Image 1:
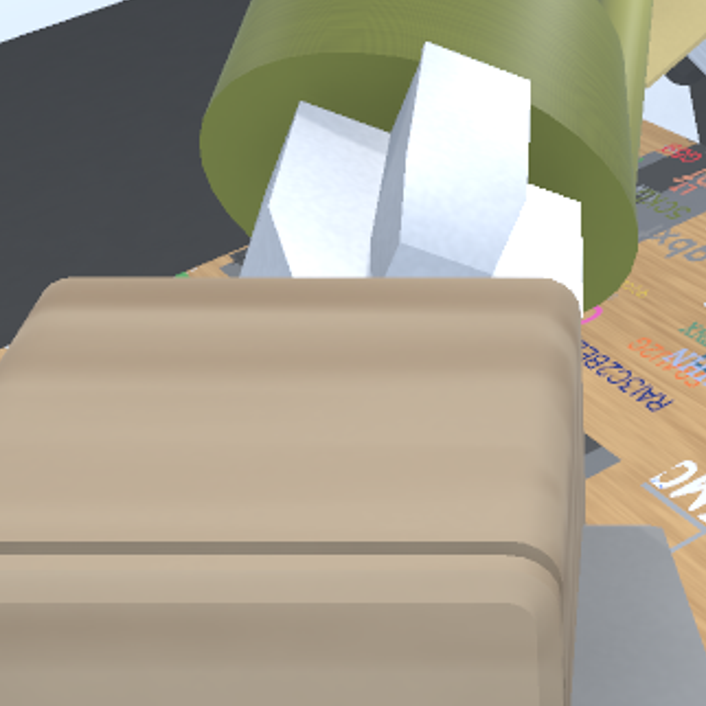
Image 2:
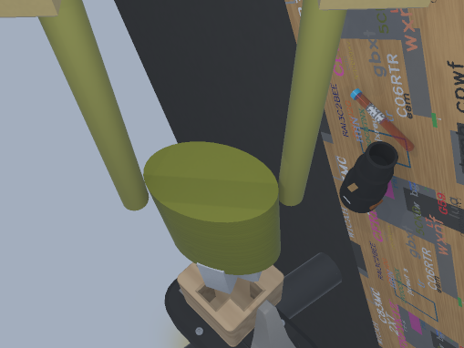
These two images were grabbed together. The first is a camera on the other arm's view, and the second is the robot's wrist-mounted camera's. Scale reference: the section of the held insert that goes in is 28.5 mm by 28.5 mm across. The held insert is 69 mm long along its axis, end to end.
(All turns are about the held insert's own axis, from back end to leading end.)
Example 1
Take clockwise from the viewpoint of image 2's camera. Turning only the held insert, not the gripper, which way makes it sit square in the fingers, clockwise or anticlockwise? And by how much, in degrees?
Anticlockwise, 23 deg
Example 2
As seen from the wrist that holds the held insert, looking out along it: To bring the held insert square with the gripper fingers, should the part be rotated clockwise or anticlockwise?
Anticlockwise
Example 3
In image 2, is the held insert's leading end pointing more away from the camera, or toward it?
Away
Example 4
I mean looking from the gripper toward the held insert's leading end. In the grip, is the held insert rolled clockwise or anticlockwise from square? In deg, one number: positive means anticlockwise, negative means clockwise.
-23
